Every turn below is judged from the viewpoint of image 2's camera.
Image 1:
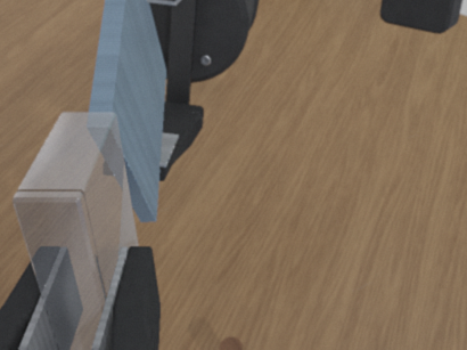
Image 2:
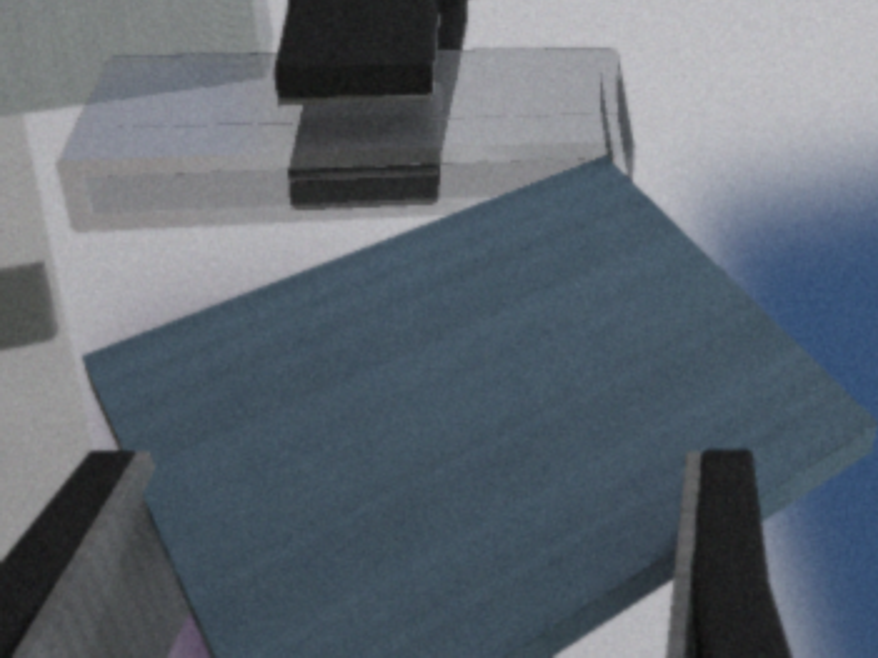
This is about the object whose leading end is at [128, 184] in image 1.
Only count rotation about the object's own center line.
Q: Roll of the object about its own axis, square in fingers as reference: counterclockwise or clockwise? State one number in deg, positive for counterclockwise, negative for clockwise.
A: -9.2
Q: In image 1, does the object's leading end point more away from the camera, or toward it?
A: Toward
